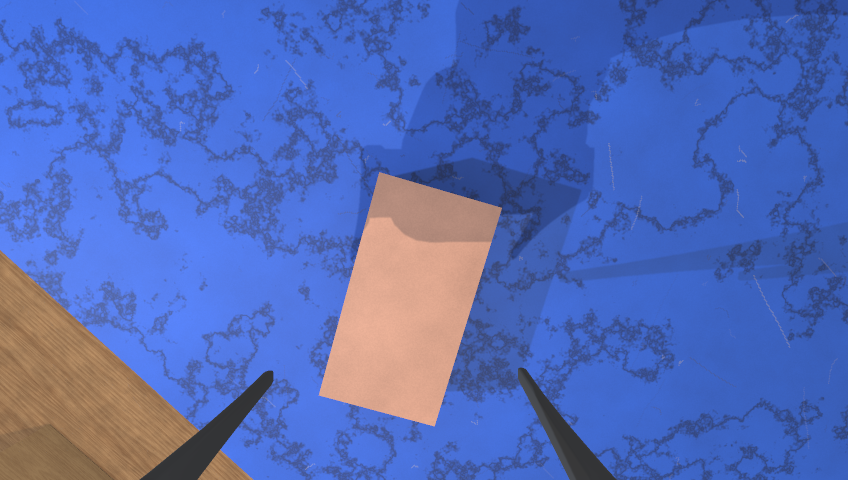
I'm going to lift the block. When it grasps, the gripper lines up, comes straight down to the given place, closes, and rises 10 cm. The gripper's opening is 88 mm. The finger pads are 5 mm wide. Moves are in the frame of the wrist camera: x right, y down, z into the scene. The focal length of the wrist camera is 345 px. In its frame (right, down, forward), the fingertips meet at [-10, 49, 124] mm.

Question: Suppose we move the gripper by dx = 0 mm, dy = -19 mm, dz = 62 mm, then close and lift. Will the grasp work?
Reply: Yes

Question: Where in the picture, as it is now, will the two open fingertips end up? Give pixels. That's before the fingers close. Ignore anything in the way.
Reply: [324, 296] and [487, 294]

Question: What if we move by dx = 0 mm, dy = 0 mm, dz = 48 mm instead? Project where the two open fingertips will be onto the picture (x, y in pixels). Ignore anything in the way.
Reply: [315, 338] and [491, 336]

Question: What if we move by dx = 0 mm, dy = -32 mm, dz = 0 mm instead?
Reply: [273, 286] and [517, 284]

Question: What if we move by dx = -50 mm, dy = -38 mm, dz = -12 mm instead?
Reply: [102, 275] and [374, 272]

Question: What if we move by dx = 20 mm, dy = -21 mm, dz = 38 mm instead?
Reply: [351, 300] and [538, 298]

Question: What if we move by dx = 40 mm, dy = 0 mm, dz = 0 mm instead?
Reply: [385, 376] and [629, 373]

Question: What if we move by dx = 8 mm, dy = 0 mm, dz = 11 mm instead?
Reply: [306, 365] and [530, 362]

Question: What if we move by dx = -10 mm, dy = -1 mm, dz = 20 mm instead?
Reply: [269, 354] and [480, 351]
